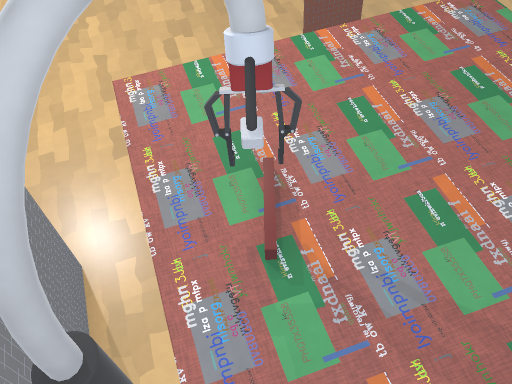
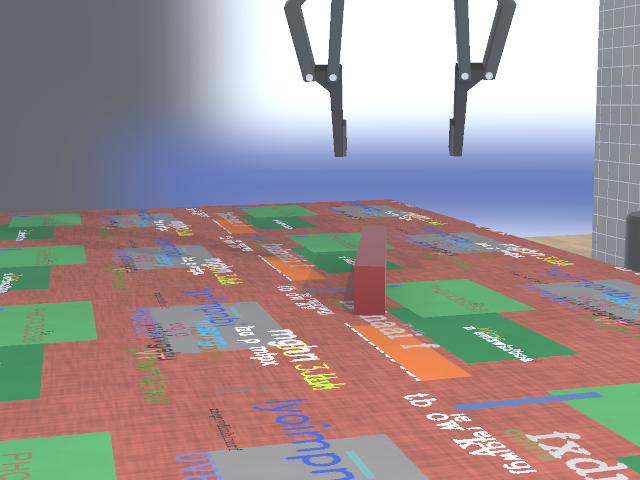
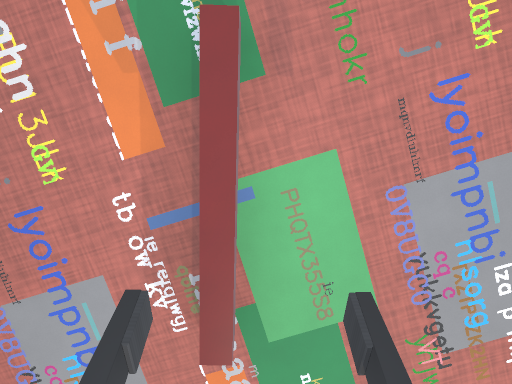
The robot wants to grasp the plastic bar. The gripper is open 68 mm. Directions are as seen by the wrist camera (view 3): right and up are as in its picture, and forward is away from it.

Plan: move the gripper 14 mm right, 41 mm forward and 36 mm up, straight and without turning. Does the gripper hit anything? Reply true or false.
false

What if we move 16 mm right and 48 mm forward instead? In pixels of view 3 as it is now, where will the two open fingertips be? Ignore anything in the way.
(213, 272) and (352, 273)

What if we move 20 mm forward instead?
(166, 288) and (332, 290)

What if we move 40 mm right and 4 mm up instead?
(266, 291) and (460, 294)

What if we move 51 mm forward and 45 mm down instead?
(182, 361) and (318, 362)
